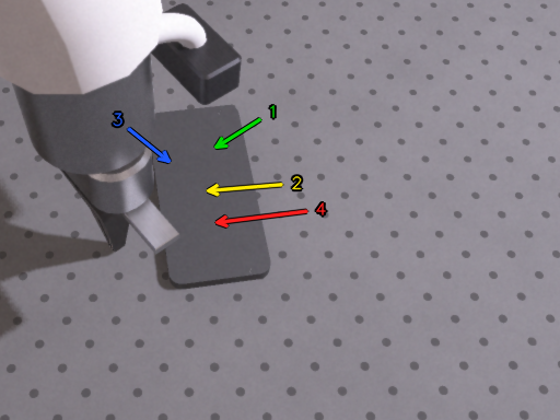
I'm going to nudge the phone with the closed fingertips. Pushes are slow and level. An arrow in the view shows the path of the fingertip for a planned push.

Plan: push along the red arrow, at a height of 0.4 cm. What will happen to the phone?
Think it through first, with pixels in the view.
The push goes from (306, 211) to (217, 222).
In the view, it goes mostly left.
The center of mass is at (206, 191).
The push's line passes below the center of mass.
Pushing left, below the center of mass, turns it clockwise.
Answer: It slides, and turns clockwise by about 20° (seen from above).
